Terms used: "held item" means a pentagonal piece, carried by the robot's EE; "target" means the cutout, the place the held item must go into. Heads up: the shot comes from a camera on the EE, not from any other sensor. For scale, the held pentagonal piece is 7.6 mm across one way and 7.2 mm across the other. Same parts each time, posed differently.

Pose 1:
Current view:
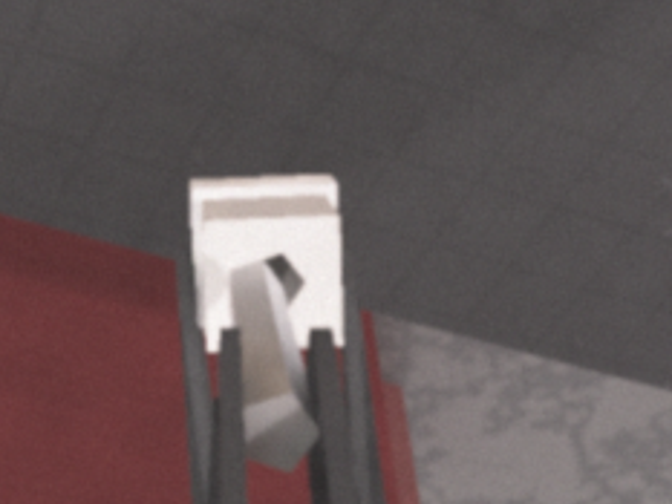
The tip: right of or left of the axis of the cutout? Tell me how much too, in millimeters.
Left, 3.2 mm
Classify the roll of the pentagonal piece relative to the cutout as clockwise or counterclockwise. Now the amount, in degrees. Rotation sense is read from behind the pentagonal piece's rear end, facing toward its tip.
Clockwise, 3 degrees
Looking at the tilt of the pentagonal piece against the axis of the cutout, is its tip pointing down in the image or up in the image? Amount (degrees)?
Down, 1 degree
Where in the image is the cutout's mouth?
[273, 283]

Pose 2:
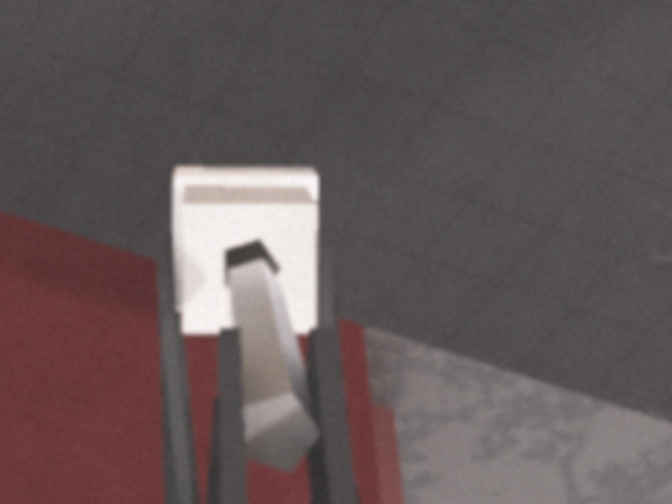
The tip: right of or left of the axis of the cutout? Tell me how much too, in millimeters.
0.0 mm
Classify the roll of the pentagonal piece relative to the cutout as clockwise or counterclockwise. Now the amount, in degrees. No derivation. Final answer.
0 degrees
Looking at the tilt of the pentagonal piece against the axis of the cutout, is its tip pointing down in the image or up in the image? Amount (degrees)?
0 degrees
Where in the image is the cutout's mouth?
[249, 268]
